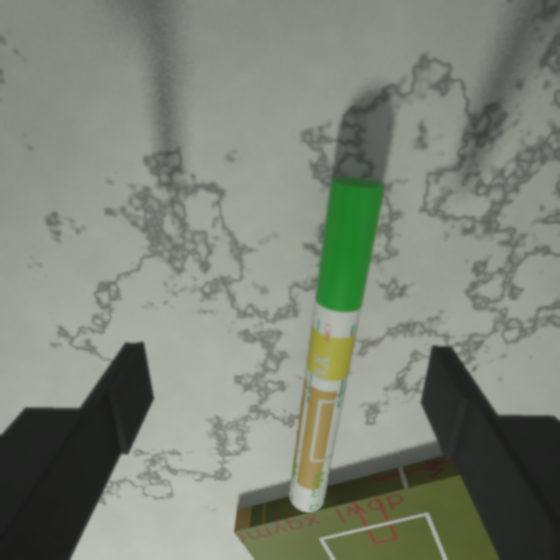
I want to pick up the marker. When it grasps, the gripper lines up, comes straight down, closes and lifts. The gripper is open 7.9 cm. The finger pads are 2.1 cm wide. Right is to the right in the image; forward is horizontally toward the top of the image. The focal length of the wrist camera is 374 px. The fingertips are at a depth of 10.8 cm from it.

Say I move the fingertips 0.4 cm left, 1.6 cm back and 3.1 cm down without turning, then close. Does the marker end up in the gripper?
Yes.

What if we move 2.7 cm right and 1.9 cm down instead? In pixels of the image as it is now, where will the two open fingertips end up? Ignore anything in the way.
(249, 336) and (489, 339)

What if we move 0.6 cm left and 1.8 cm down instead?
(150, 335) and (388, 338)
